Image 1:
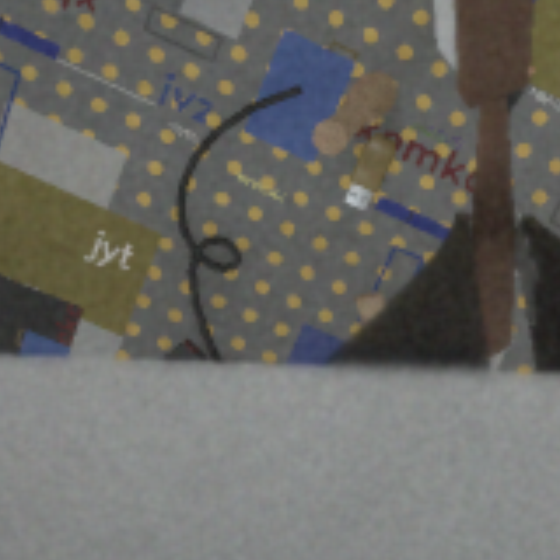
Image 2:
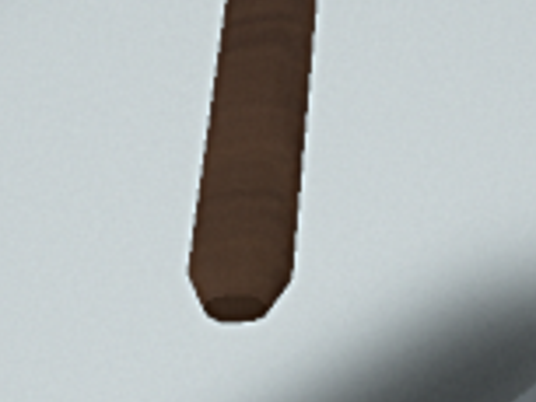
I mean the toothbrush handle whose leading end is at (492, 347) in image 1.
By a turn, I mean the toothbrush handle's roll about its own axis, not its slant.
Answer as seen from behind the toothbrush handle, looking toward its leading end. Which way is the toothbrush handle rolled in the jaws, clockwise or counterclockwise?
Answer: Counterclockwise
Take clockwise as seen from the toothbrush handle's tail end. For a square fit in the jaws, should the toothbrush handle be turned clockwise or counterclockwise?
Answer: Clockwise
